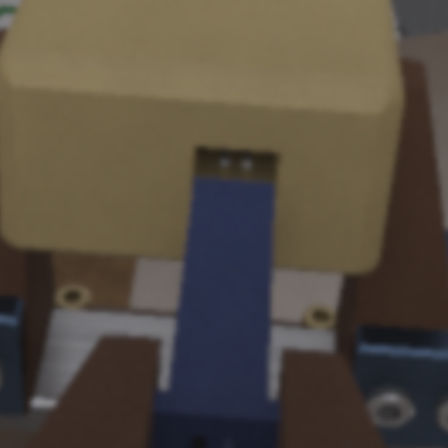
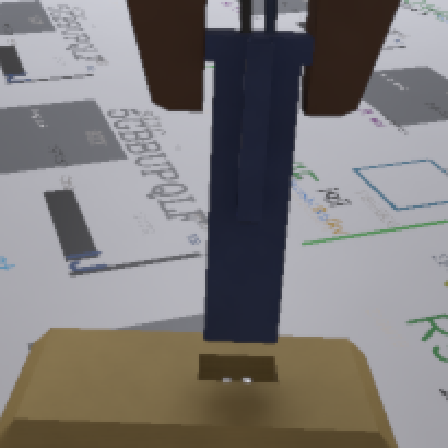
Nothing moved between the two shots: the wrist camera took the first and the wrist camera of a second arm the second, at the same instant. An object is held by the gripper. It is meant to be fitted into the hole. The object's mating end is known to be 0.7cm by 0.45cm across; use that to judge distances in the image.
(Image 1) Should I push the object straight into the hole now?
Yes. It's lined up and straight, so guide it straight in.
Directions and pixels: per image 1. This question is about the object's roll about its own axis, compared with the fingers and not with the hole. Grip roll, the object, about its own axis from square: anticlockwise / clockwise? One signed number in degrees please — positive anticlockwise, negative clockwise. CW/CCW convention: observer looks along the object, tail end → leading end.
0
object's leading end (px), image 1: [232, 199]
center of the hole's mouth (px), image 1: [234, 173]
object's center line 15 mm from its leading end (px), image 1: [223, 316]
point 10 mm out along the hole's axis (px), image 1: [229, 243]
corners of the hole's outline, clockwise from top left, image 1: [193, 145], [280, 152], [275, 199], [190, 193]
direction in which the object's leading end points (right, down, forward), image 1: [0.05, -0.51, 0.86]
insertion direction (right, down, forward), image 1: [0.05, -0.51, 0.86]
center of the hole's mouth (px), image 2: [237, 368]
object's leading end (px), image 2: [239, 333]
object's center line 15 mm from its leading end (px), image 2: [249, 182]
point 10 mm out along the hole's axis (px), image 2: [243, 275]
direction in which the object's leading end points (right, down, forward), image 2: [-0.03, 0.89, 0.46]
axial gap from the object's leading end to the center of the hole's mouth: 4 mm
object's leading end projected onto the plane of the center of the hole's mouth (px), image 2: [237, 368]
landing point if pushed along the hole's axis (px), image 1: [234, 173]
